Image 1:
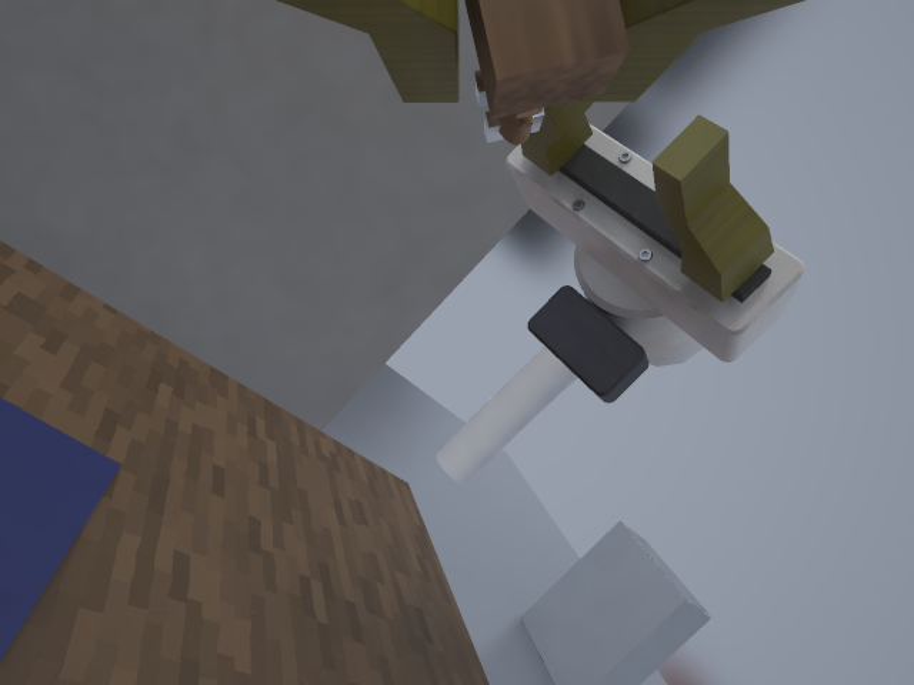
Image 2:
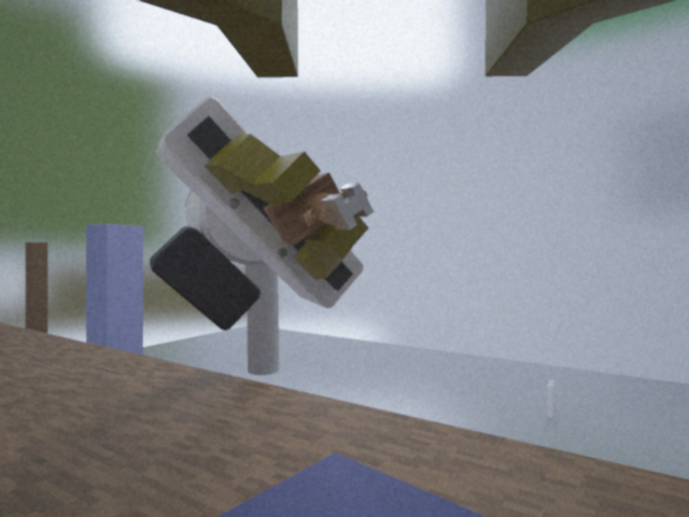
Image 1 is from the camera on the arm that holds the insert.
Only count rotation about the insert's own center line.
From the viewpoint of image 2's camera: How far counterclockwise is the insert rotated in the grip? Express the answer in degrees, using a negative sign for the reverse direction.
-13
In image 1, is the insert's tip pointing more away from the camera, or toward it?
Away
